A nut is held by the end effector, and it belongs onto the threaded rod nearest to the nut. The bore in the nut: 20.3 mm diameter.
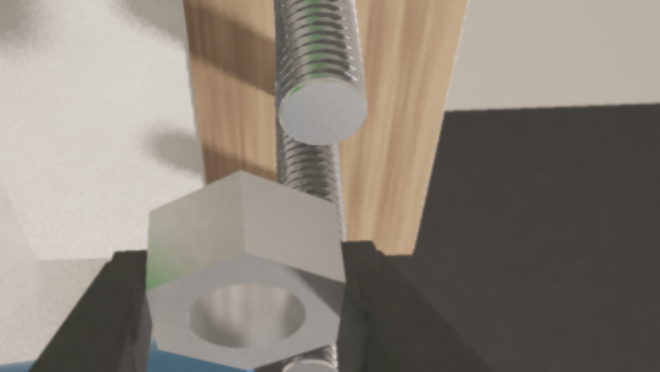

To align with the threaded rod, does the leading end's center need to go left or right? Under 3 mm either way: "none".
right
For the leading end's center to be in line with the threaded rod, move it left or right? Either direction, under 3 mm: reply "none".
right
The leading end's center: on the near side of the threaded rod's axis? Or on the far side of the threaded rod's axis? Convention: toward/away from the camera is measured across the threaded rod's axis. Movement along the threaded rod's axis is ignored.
near side
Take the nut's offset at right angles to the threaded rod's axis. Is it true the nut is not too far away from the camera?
Yes
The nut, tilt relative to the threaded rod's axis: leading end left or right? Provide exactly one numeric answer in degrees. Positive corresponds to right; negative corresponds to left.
-2.5
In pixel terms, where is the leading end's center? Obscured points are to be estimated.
(242, 239)
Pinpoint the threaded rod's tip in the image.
(322, 115)
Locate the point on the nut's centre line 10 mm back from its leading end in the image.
(244, 284)
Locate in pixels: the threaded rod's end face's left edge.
(281, 117)
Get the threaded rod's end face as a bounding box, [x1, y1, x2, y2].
[281, 82, 364, 145]
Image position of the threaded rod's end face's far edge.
(322, 145)
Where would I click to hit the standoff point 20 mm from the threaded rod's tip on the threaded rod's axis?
(328, 183)
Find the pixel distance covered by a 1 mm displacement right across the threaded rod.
4.6
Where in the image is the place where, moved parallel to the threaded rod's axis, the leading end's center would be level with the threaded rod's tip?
(243, 92)
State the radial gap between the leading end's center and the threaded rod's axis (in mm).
19
